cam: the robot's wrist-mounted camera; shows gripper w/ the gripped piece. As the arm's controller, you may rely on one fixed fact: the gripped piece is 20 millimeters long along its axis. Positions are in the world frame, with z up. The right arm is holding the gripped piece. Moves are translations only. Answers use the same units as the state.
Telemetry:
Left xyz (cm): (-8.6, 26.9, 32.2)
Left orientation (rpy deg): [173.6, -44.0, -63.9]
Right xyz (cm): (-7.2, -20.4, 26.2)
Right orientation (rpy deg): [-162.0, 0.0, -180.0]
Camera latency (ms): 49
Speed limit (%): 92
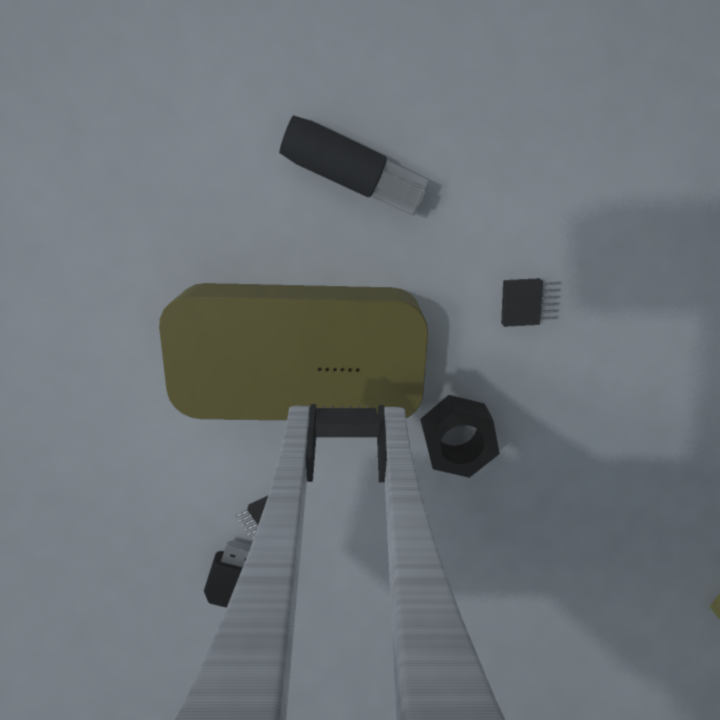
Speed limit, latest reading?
92%
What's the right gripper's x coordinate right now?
-7.2
